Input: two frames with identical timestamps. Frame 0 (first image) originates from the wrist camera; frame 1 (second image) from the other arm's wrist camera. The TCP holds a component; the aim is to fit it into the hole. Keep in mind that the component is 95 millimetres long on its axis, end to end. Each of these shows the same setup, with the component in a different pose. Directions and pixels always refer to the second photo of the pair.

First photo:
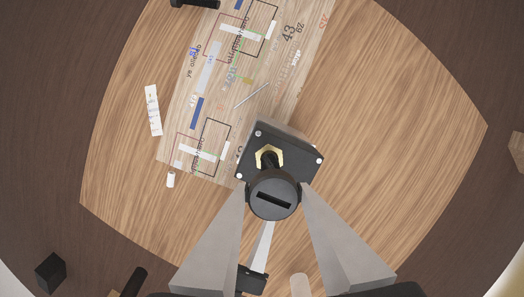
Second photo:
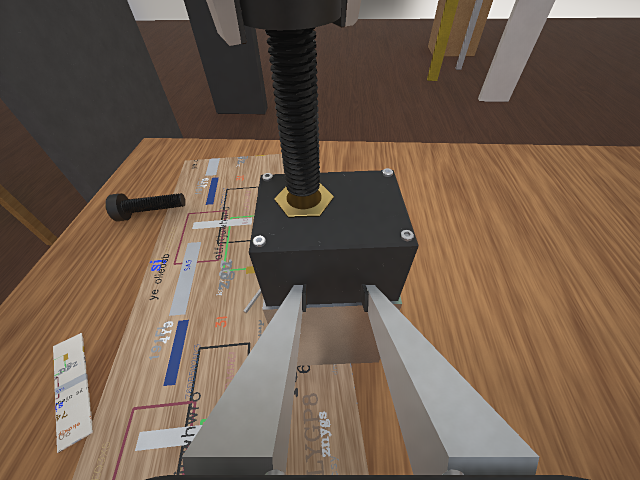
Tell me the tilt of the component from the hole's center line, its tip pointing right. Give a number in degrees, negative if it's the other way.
0.0
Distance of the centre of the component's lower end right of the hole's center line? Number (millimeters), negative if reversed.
0
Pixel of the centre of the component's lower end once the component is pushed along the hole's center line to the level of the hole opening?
(304, 197)
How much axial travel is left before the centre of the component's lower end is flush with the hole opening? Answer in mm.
8 mm

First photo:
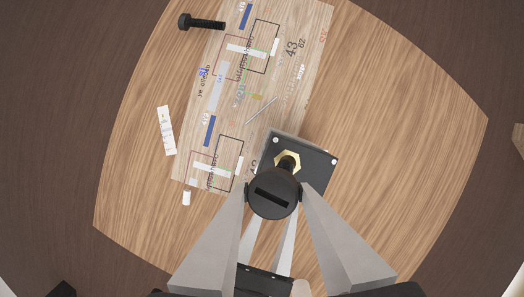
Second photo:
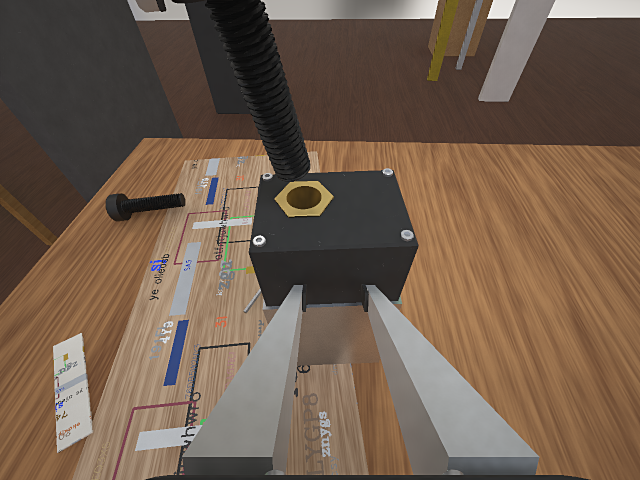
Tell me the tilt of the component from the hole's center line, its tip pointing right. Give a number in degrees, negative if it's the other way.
10.7
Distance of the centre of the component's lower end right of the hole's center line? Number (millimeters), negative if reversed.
-5
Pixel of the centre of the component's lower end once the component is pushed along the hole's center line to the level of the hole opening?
(296, 199)
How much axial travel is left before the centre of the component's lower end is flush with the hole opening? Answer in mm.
21 mm
